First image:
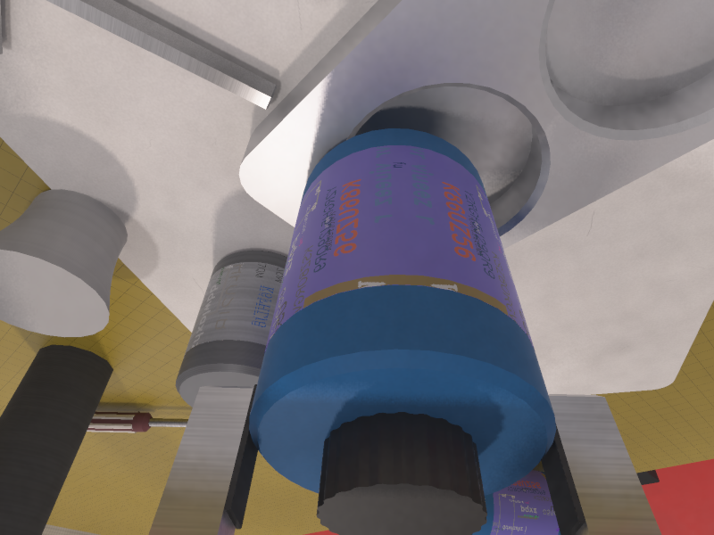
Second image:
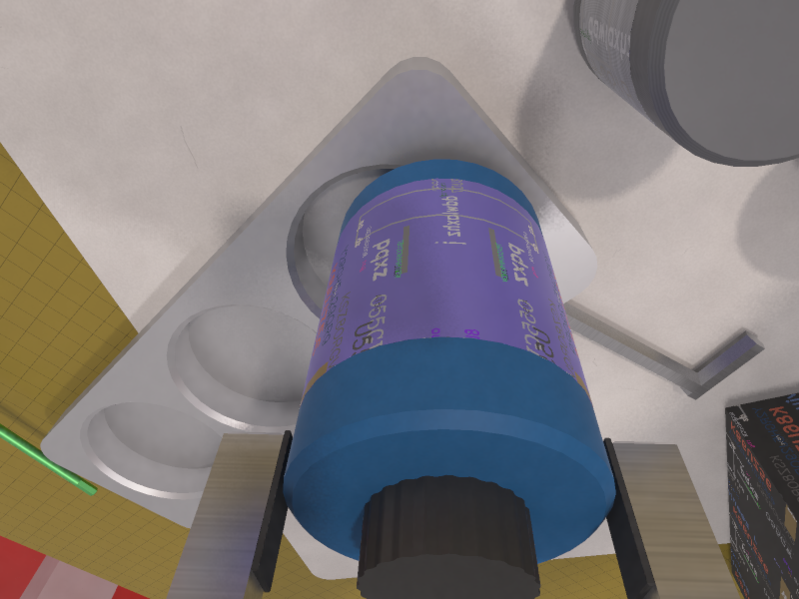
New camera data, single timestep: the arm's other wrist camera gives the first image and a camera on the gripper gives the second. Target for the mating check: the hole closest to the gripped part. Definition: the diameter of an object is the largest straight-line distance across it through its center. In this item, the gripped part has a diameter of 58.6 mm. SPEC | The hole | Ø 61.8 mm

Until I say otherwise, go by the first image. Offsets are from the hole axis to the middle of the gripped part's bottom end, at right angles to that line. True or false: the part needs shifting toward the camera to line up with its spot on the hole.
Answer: True

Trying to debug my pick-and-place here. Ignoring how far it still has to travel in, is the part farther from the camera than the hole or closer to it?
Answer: Farther

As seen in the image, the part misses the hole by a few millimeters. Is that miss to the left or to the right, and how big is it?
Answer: To the left, 15.5 mm

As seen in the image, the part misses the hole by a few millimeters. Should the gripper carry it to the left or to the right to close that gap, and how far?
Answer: To the right, 15.5 mm

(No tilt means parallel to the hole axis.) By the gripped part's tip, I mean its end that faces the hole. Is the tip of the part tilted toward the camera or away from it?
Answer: away

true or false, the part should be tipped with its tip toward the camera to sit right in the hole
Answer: true
